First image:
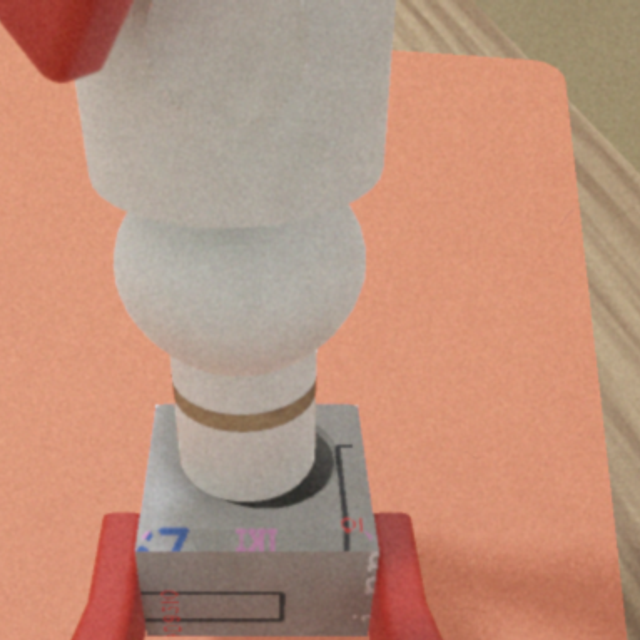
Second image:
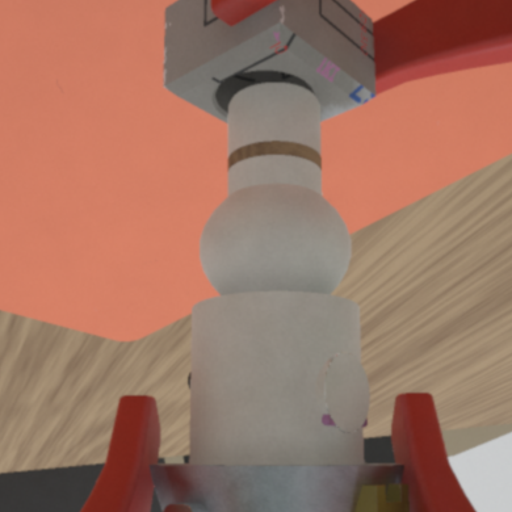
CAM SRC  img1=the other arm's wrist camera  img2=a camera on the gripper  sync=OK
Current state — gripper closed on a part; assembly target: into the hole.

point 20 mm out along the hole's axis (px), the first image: (266, 348)
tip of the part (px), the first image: (247, 457)
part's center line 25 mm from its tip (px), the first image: (242, 315)
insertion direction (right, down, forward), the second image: [-0.01, -0.98, 0.22]
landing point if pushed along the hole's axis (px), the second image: (274, 103)
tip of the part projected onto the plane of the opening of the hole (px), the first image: (247, 459)
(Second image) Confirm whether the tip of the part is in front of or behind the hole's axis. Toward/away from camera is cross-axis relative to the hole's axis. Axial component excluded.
behind
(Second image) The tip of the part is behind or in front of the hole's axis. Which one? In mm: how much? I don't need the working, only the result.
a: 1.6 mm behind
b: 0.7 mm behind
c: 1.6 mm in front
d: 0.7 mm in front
a
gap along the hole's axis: 0.5 mm
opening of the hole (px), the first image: (265, 456)
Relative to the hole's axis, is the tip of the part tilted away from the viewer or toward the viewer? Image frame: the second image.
toward
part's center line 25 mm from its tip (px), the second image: (274, 213)
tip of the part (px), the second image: (274, 105)
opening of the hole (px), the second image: (263, 99)
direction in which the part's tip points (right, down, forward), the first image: [0.02, 0.78, 0.63]
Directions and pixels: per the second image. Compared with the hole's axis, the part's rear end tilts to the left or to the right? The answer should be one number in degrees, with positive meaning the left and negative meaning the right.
0
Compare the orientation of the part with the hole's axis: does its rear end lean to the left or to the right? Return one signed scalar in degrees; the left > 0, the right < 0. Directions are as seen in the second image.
0
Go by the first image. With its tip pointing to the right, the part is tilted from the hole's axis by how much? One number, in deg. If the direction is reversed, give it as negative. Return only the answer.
1
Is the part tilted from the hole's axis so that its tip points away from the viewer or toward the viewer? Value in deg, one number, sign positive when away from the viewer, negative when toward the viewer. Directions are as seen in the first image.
-1
